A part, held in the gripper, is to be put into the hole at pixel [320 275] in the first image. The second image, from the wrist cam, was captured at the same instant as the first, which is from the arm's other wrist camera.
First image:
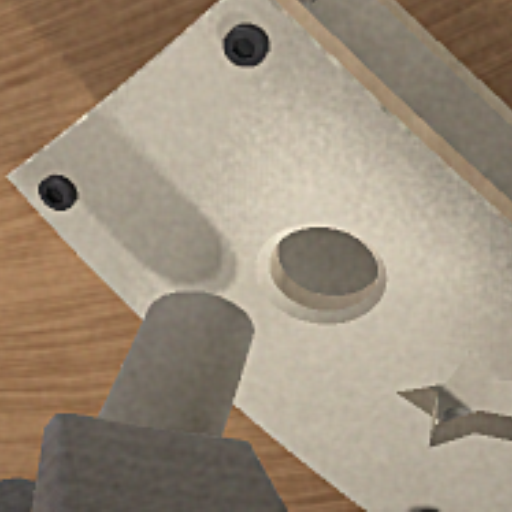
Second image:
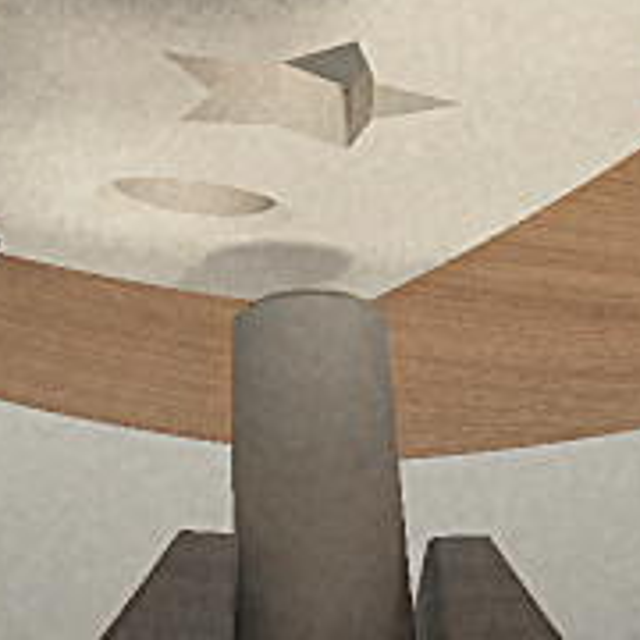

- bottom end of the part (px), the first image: (202, 318)
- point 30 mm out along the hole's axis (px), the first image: (220, 452)
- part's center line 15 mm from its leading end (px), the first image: (163, 418)
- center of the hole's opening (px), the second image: (193, 207)
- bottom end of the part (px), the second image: (307, 312)
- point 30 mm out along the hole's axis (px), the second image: (147, 584)
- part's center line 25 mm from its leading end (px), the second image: (322, 604)
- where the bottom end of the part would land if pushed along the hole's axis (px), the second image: (312, 242)
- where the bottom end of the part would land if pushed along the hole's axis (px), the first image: (222, 290)

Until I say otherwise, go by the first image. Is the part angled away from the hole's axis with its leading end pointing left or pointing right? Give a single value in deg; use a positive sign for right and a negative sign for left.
-11

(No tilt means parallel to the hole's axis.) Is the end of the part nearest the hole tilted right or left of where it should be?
left

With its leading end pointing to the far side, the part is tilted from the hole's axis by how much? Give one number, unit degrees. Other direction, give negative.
-7

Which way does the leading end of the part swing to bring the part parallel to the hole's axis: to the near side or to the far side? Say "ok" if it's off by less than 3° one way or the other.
far side

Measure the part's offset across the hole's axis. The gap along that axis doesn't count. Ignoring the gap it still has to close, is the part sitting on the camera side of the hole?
No

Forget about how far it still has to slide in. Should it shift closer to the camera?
Yes
